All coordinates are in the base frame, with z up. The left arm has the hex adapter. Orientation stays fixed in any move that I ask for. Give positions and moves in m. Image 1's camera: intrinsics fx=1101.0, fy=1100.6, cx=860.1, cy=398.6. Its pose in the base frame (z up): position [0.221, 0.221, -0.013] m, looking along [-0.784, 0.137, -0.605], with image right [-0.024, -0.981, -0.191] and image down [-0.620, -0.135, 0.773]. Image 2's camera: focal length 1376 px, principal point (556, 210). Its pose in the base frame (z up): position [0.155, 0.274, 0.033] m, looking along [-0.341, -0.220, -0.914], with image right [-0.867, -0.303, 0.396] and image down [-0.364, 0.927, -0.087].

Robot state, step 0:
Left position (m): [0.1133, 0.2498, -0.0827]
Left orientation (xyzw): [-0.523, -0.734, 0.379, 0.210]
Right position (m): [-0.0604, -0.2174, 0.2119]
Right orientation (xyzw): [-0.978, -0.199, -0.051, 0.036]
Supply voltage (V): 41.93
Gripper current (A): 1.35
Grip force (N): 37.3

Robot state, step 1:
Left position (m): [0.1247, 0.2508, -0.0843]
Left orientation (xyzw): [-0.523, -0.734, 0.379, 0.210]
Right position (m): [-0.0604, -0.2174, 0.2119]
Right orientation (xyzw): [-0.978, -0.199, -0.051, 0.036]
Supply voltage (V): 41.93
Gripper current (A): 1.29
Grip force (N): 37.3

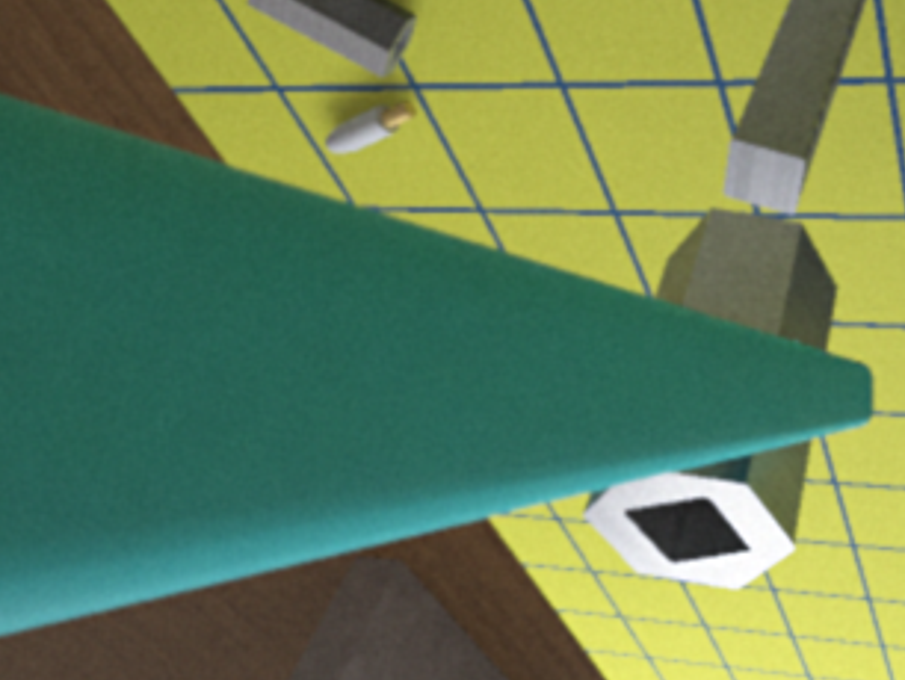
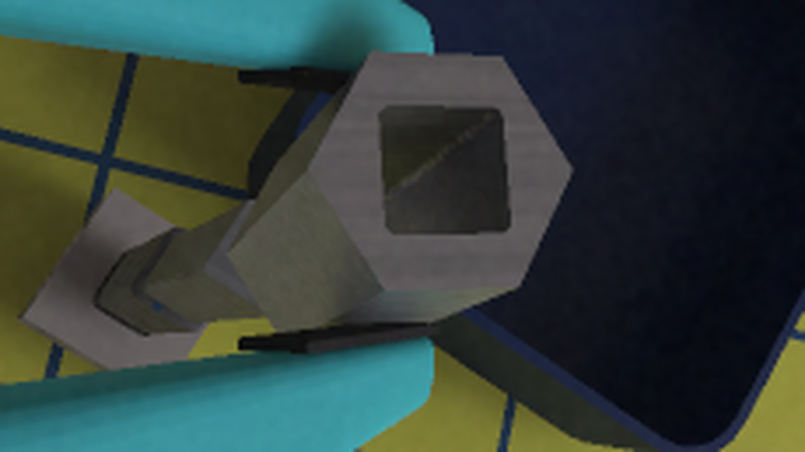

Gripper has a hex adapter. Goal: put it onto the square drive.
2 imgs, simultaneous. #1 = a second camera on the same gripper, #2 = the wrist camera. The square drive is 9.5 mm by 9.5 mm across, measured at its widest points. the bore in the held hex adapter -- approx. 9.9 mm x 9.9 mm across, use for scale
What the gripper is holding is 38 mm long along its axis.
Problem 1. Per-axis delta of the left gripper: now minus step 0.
[0.0114, 0.0010, -0.0016]
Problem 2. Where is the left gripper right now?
[0.1247, 0.2508, -0.0843]
